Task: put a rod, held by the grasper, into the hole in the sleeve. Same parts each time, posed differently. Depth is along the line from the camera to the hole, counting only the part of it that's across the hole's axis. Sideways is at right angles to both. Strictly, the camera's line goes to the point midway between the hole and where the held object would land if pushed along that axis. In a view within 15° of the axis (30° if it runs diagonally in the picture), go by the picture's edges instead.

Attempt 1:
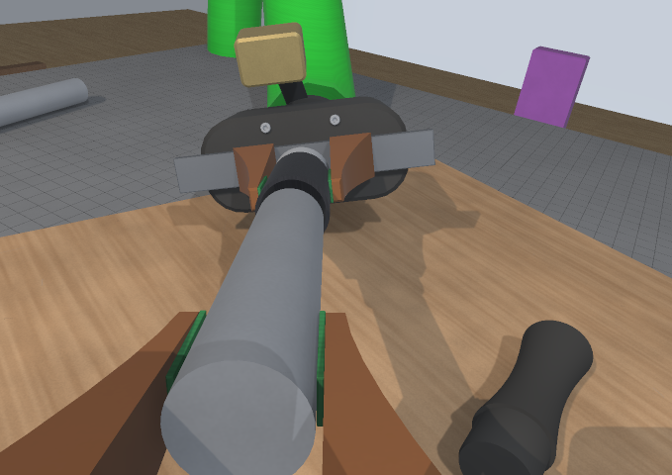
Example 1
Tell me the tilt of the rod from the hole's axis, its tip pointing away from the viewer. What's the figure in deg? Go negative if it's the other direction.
0
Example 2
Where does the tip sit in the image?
(290, 221)
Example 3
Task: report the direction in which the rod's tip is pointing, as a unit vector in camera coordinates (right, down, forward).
[0.01, -0.30, 0.95]

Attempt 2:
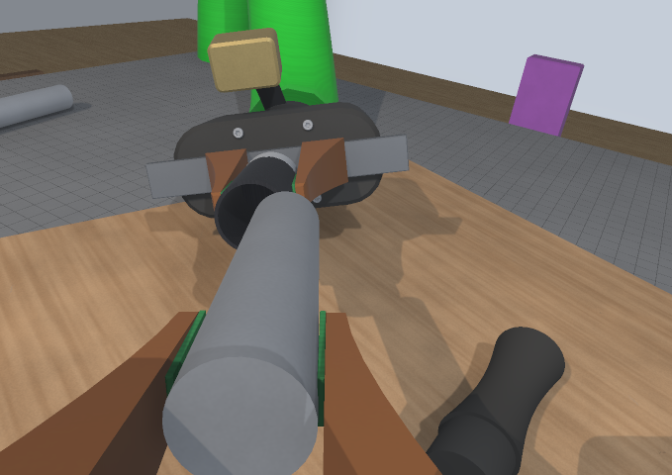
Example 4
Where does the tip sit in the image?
(286, 224)
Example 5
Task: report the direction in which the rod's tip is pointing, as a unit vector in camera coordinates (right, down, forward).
[-0.01, -0.29, 0.96]

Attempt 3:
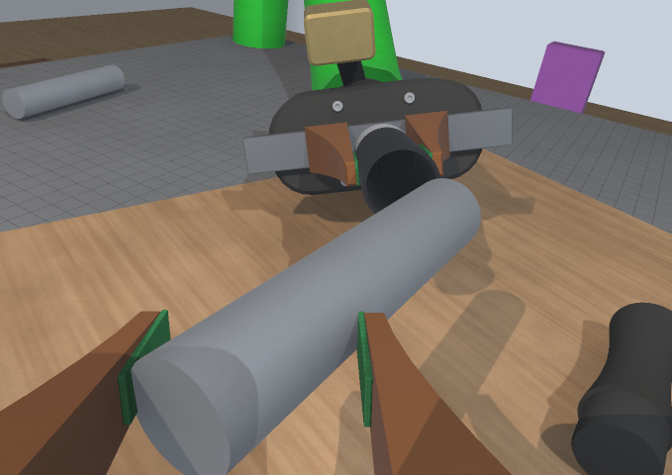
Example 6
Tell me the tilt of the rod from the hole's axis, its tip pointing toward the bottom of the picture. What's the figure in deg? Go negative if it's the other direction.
-5
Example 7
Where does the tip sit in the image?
(445, 213)
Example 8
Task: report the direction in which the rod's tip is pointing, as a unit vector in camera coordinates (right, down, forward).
[0.55, -0.33, 0.77]
